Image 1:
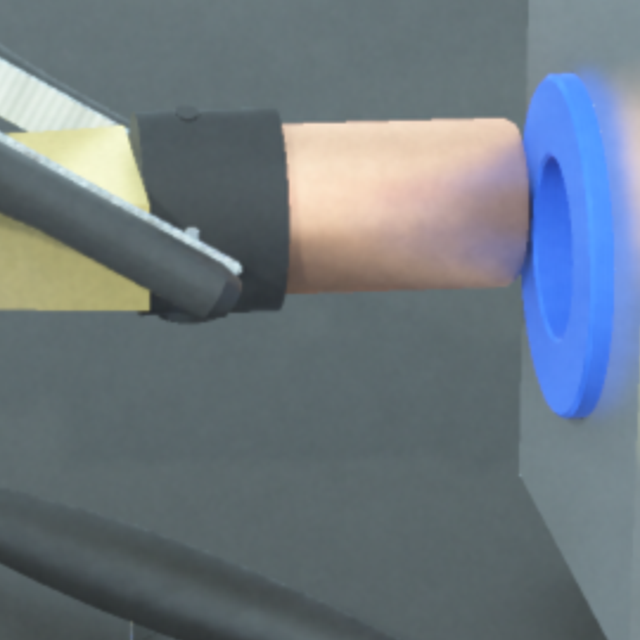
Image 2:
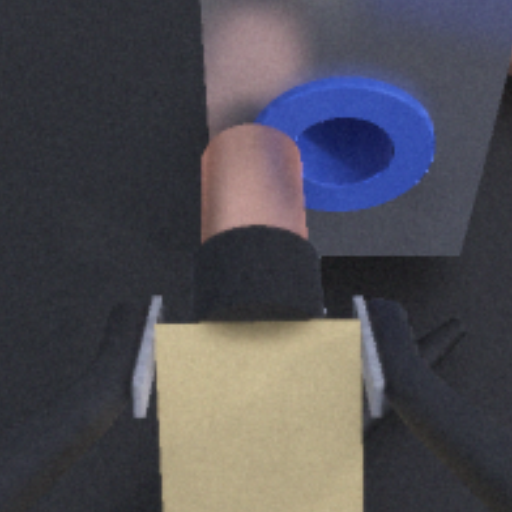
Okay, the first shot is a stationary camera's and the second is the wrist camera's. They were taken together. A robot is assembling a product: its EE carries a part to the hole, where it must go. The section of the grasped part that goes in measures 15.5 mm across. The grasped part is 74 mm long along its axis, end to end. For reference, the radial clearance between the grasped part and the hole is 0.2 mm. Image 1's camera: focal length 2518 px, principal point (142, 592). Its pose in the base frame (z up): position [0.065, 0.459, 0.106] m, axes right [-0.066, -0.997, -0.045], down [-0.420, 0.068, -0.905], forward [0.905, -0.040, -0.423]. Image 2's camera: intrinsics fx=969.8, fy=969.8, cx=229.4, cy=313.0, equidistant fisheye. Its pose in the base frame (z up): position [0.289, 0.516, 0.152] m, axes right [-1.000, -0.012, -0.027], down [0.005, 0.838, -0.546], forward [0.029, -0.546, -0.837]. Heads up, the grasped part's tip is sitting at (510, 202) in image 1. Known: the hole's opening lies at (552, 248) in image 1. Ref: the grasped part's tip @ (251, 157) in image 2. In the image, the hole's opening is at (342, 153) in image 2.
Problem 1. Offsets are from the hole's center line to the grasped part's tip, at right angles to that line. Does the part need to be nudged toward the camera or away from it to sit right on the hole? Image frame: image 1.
Toward it
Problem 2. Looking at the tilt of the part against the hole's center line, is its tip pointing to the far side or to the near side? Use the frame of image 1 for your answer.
Far side
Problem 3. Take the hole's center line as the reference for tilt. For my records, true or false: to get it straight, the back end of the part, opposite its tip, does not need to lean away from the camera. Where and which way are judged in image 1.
False
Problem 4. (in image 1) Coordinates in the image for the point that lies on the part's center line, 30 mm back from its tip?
(189, 212)
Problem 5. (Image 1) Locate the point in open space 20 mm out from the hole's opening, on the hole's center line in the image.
(325, 262)
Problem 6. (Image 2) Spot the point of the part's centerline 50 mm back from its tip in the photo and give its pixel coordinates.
(260, 440)
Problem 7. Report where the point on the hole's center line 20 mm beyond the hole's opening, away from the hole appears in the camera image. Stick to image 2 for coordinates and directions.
(350, 254)
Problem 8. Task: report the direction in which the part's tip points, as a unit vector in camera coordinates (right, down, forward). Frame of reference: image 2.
[-0.01, -0.81, 0.58]
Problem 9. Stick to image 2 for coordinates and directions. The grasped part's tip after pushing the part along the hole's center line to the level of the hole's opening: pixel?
(251, 154)
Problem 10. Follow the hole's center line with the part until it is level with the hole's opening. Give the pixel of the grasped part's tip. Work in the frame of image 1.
(519, 202)
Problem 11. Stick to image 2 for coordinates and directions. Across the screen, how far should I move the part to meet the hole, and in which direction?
14.4 mm to the right
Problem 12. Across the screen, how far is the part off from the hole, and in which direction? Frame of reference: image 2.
14.4 mm to the left
